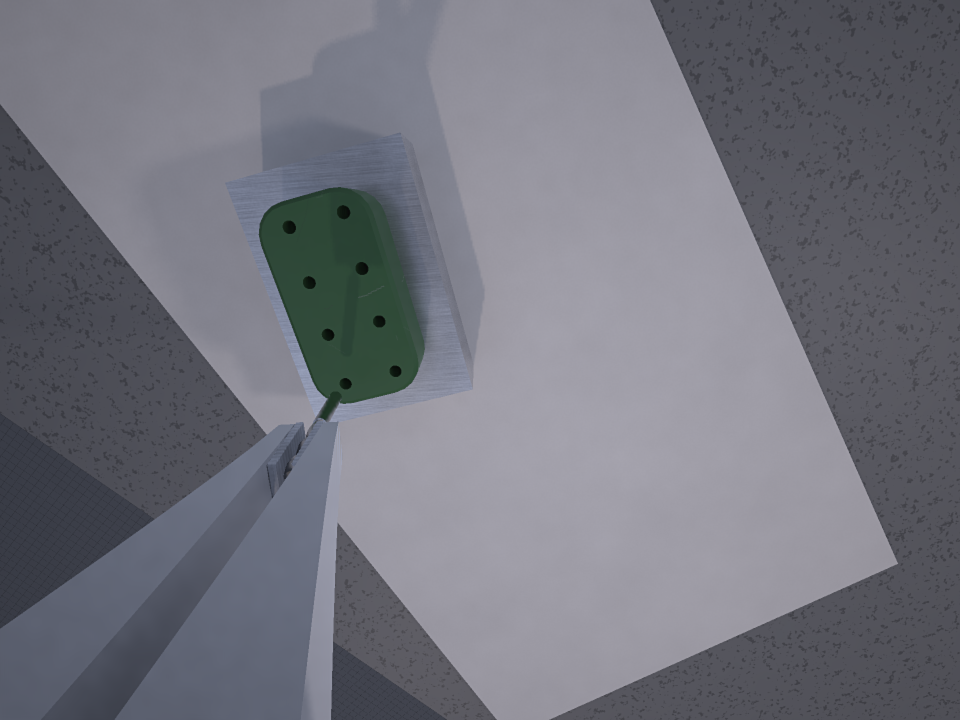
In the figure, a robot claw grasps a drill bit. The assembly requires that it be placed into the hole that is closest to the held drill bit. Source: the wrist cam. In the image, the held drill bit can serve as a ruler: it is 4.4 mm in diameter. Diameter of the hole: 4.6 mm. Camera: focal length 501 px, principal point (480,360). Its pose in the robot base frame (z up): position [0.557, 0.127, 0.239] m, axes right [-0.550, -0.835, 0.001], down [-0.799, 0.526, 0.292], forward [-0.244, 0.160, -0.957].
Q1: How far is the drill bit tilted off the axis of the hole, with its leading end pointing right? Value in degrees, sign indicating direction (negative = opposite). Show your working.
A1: Leading end at (335,396)
20 mm back along its center line: (323,418)
If it were straight, that would be at (318,419)
The difference has a component of 4.3 px right
At about 3.14 px/mm, that's 4.3 / 3.14 = 1.4 mm
Its tail end leans asin(1.4 / 20) = 4° that way, so its leading end points left
Final answer: -4
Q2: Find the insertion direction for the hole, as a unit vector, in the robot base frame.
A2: [0.00, 0.00, -1.00]
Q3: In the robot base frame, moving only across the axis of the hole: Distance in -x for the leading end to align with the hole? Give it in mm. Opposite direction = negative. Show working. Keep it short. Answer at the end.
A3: Move right ≈ 0.4 mm, along [-0.55, -0.84, 0.00]
Move down in the image ≈ -0.5 mm, along [-0.84, 0.55, 0.00]
x: 0.4 × -0.55 + -0.5 × -0.84 = 0.2 mm
Final answer: -0.2
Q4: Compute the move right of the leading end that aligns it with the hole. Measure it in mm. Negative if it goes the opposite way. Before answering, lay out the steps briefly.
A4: Leading end at (335,396), hole at (345,383)
Gap along the axis ≈ 12.2 mm
Pushed straight in, it lands at (344,385)
Its miss has a component of 1.0 px left
Scale that way ≈ 2.64 px/mm
Offset = 1.0 / 2.64 = 0.4 mm
Final answer: 0.4
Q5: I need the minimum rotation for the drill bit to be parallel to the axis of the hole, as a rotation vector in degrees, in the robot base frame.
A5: [-3, 2, 0]
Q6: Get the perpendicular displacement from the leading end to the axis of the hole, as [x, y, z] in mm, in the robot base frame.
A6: [0.2, -0.6, 0.0]
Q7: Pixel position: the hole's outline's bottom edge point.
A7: (346,389)
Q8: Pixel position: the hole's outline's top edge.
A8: (345,378)
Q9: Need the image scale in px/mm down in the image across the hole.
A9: 2.5
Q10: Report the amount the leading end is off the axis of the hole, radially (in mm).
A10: 0.6 mm
